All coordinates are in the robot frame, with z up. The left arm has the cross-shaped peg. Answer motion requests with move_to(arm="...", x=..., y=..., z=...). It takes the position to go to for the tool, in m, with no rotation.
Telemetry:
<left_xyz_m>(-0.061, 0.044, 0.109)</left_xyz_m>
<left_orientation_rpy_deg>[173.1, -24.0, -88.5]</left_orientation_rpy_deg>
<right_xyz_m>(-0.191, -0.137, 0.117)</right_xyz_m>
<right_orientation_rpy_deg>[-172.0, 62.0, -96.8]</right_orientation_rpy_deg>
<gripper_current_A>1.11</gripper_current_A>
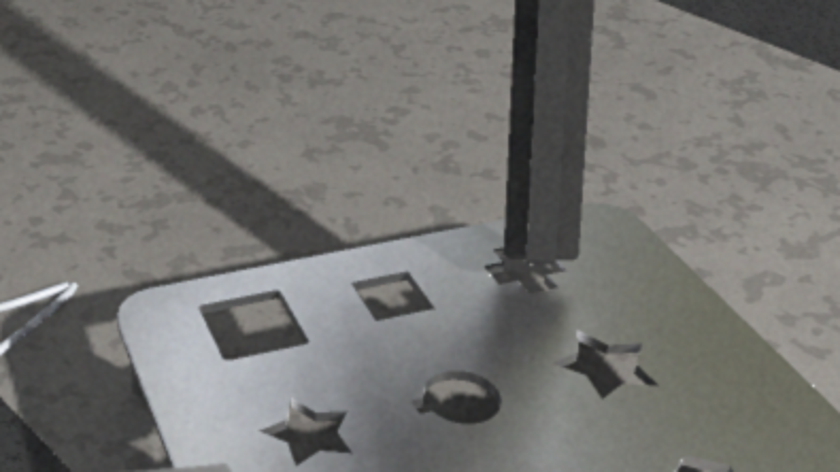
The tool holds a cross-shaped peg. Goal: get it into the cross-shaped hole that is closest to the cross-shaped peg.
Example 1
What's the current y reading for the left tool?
0.044

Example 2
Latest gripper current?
1.11 A
